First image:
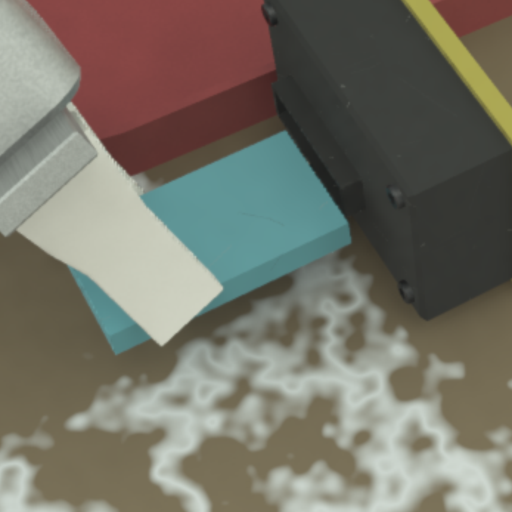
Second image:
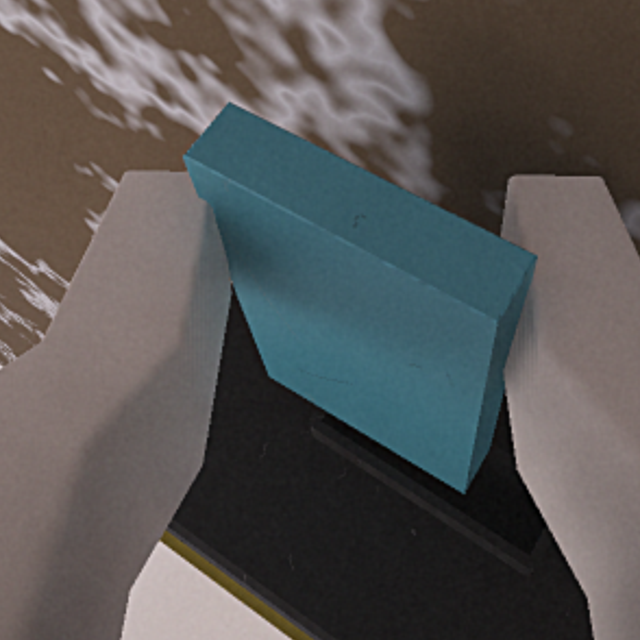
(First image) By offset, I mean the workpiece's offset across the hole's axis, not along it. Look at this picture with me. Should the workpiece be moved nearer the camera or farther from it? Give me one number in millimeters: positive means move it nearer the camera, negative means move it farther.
-5.6 mm

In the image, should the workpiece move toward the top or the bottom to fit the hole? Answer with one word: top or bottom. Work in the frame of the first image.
top

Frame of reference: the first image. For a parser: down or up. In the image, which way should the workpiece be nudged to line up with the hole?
up

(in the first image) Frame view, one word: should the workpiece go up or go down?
up
